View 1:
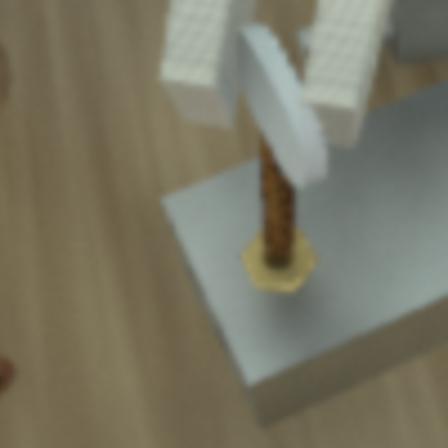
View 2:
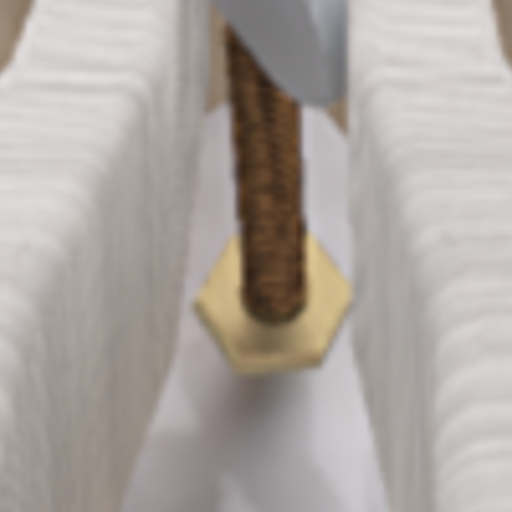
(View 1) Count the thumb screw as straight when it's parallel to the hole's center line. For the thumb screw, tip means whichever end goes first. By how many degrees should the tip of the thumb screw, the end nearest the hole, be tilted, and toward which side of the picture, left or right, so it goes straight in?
3.4° to the right
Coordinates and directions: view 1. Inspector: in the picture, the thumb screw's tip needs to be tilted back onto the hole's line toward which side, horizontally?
Right
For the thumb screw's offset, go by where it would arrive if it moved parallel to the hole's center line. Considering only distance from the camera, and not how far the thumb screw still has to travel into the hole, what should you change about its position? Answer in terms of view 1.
Move it closer to the camera
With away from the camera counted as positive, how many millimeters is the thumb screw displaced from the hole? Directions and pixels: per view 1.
1 mm
